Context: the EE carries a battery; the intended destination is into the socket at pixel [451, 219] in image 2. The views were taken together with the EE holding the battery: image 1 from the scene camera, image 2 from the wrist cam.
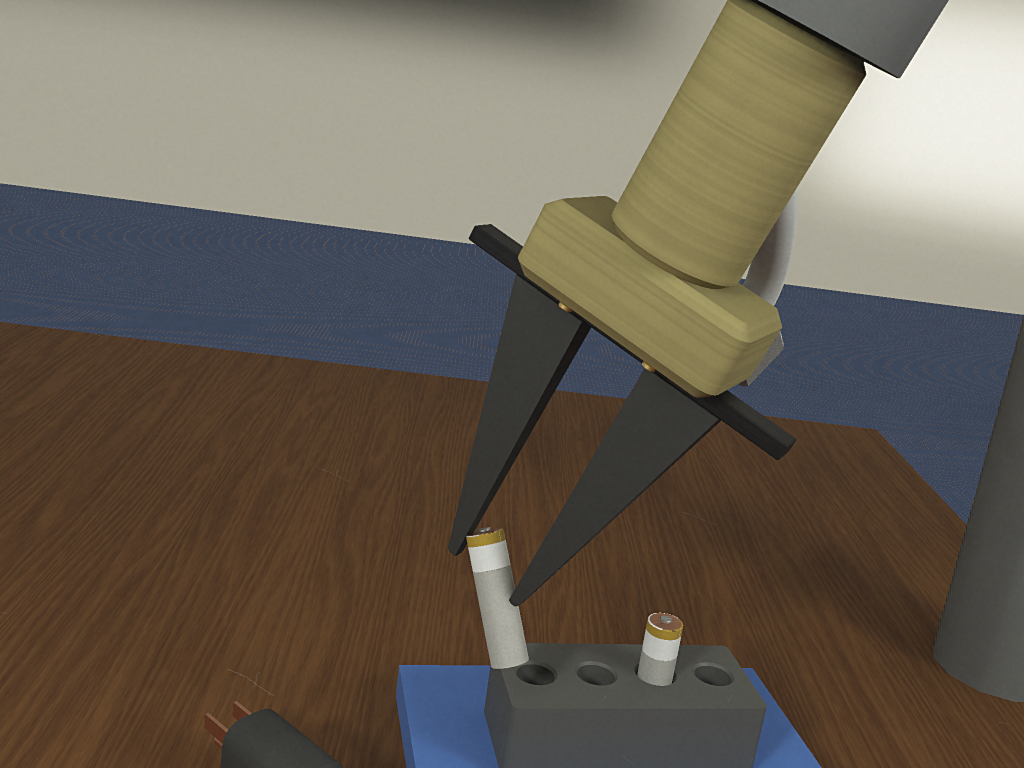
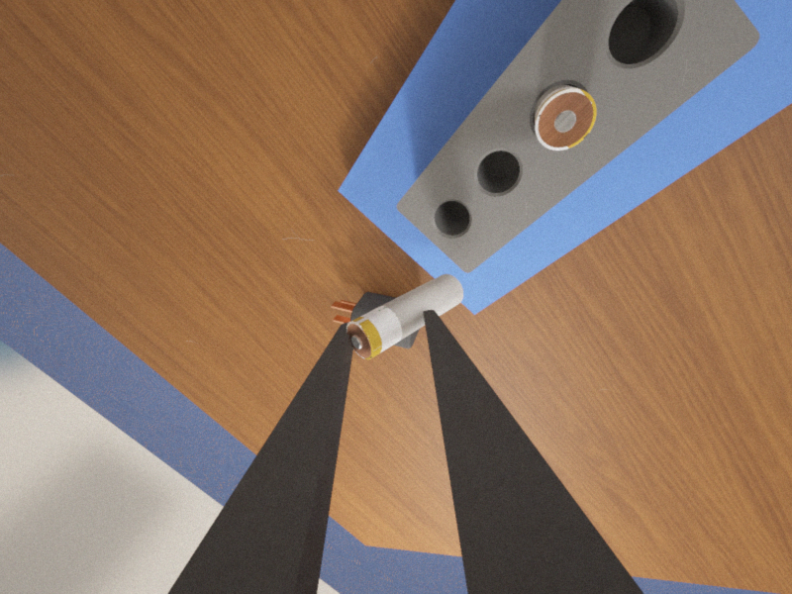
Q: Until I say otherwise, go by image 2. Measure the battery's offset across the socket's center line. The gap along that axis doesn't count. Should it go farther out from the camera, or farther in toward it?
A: Farther in toward the camera, 22 mm.

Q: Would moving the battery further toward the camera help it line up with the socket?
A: Yes

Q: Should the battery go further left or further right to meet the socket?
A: left

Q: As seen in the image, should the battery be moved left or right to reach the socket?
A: Left

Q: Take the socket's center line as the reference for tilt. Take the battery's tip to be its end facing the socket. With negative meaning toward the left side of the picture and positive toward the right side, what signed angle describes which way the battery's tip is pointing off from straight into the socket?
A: +26°
